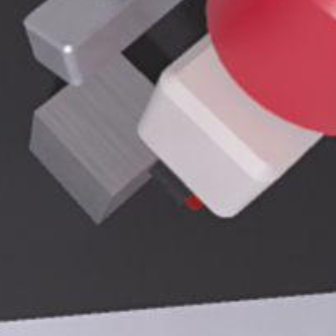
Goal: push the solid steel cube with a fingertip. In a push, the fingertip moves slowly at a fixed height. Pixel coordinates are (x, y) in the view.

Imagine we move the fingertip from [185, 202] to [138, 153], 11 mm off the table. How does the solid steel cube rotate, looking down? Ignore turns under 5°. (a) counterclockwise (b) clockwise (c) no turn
a
